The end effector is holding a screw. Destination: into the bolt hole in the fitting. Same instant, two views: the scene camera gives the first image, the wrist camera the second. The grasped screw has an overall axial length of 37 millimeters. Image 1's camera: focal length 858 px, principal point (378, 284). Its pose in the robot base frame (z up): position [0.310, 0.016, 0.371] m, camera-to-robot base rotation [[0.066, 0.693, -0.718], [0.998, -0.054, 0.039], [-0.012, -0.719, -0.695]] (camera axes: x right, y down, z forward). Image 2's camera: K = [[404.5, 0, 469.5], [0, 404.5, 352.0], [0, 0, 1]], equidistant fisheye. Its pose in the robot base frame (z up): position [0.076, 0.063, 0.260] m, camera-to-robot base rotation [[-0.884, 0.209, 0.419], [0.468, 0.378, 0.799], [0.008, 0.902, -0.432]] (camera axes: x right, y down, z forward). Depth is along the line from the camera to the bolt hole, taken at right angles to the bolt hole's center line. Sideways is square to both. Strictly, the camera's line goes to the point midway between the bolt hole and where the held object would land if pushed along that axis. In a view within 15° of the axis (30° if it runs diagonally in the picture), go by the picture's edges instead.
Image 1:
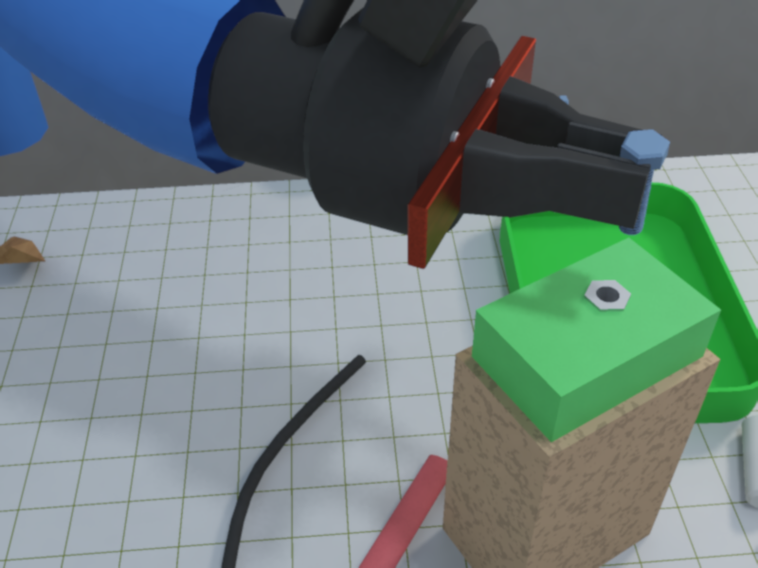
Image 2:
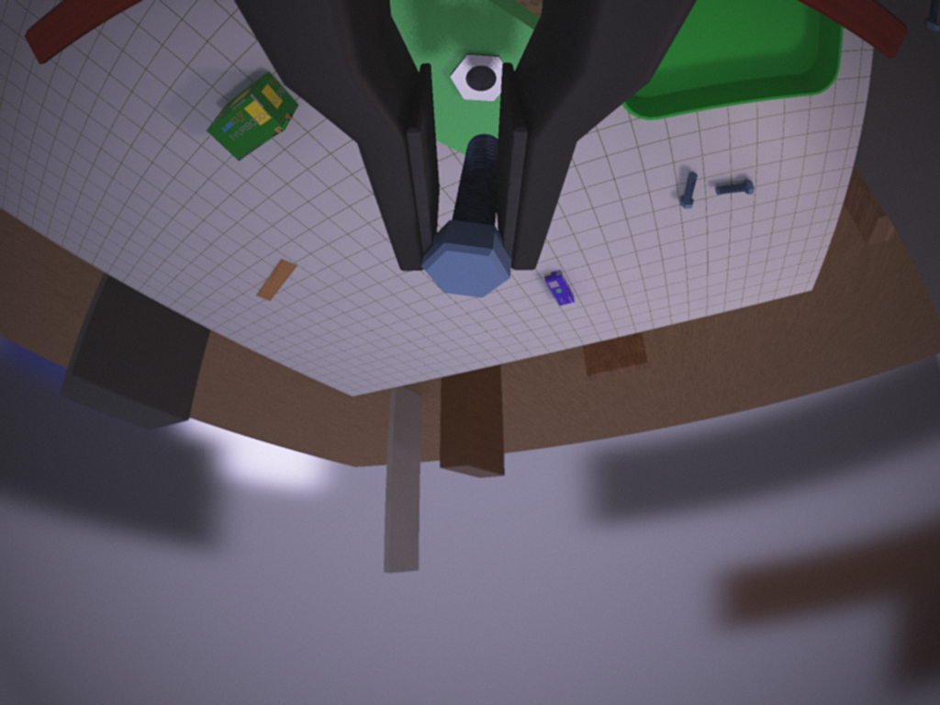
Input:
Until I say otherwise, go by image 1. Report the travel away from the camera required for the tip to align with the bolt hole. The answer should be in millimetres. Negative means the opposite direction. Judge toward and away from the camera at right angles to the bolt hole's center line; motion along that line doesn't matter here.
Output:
0
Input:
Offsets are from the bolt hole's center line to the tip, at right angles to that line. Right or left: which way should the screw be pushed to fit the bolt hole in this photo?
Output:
It should be pushed to the left.
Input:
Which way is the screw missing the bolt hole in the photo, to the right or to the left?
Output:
It's missing it to the right.
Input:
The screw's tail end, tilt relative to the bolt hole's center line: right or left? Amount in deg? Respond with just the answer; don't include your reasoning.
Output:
Left, 2.5°
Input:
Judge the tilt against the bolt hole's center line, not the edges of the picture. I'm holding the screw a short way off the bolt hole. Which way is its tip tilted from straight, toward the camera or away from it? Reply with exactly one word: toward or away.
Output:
away
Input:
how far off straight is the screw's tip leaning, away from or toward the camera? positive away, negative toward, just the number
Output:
+6.7°
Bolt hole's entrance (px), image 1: (607, 294)
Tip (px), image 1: (630, 227)
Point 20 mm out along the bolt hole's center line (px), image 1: (617, 252)
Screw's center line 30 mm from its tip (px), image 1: (642, 159)
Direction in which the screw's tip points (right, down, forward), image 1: [0.09, 0.65, 0.76]
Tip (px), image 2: (485, 147)
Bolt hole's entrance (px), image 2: (481, 78)
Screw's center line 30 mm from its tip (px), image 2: (469, 244)
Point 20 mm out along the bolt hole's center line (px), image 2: (483, 113)
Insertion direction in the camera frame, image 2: [-0.01, -0.90, 0.43]
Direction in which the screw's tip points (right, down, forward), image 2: [0.11, -0.88, 0.46]
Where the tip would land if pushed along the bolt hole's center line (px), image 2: (481, 84)
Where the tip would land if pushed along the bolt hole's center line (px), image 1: (613, 295)
